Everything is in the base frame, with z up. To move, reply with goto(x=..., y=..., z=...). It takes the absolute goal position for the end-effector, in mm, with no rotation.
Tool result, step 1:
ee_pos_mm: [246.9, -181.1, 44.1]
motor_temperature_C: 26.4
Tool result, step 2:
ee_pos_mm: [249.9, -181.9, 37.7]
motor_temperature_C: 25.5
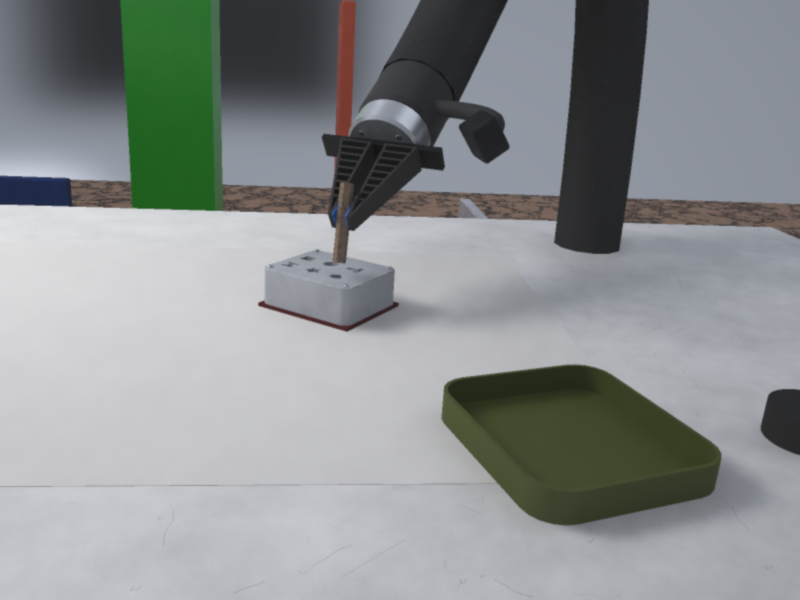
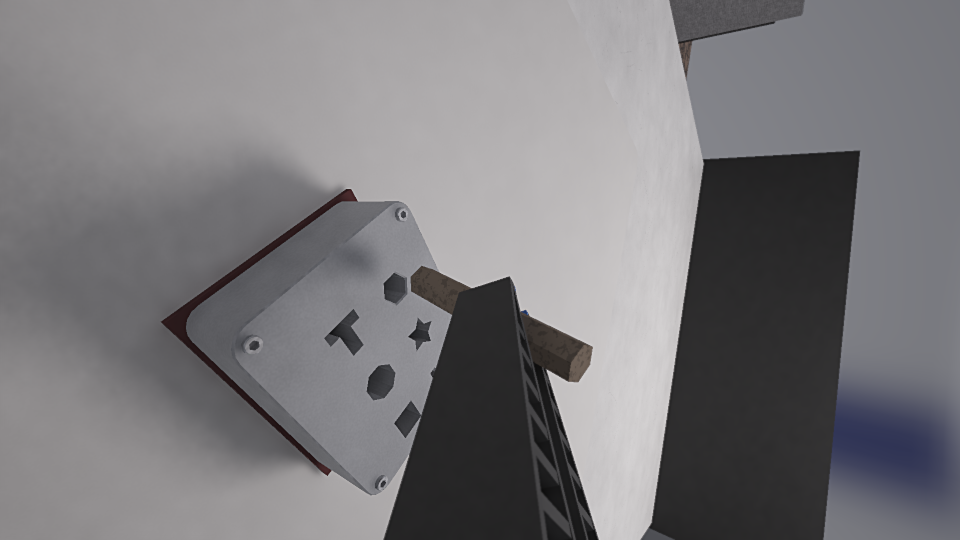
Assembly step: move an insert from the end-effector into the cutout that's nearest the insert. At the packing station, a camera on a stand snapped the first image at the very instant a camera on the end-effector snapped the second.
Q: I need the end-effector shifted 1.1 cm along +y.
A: goto(x=249.9, y=-170.9, z=37.7)

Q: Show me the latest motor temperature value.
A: 25.5 C
